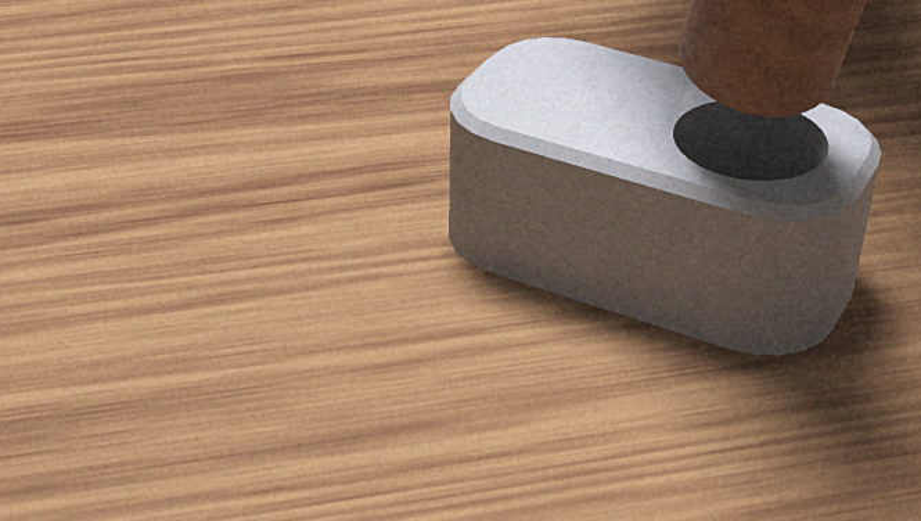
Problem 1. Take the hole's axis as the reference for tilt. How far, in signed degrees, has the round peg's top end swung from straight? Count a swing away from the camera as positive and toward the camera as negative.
-11°
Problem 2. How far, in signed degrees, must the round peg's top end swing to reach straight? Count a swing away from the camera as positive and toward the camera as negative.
+11°
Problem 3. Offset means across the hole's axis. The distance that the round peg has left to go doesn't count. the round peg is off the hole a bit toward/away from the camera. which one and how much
toward, 1.0 mm
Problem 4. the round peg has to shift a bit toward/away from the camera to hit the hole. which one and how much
away, 1.0 mm
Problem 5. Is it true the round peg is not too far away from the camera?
Yes
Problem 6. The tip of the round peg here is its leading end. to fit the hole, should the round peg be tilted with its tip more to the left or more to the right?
right
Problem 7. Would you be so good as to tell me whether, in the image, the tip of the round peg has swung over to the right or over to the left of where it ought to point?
It has swung 8° over to the left.
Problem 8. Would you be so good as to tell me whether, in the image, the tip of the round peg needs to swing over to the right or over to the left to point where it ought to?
It needs to swing 8° over to the right.
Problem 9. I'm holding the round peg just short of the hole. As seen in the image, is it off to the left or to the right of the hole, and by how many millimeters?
To the left, 0.7 mm
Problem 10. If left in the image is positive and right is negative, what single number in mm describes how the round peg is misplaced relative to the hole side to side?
+0.7 mm
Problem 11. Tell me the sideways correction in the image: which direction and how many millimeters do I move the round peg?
Right, 0.7 mm
